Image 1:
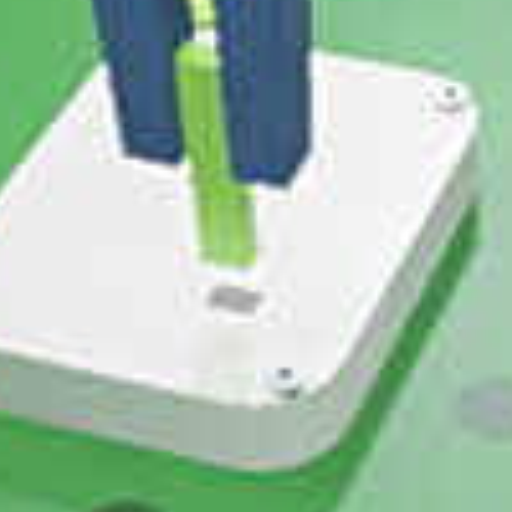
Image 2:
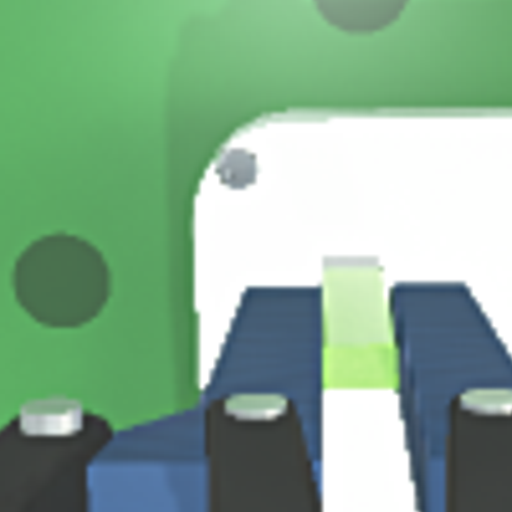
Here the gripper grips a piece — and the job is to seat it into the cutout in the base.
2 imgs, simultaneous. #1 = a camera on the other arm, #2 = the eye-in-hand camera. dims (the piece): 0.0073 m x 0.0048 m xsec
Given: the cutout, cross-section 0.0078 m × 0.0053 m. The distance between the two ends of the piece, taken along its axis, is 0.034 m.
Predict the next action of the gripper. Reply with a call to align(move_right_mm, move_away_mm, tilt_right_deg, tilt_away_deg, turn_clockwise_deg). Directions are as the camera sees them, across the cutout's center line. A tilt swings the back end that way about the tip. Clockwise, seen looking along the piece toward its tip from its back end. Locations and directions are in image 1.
align(-0.1, -0.2, 0, 0, 0)
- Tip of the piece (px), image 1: (230, 257)
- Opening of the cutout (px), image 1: (234, 299)
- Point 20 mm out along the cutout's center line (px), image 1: (221, 187)
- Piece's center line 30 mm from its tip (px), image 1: (210, 81)
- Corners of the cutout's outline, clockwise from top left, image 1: (216, 281), (267, 292), (252, 317), (201, 305)
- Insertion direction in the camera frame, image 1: [0.03, 0.82, 0.57]
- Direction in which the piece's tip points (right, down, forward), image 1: [0.03, 0.82, 0.57]
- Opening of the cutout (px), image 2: (351, 273)
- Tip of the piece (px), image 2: (352, 288)
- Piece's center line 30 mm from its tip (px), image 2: (359, 356)
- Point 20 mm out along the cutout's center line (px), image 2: (355, 312)
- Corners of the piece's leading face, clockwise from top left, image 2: (321, 269), (383, 268), (383, 307), (322, 309)
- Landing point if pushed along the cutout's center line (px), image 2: (351, 275)
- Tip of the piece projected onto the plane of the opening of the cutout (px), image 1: (235, 298)
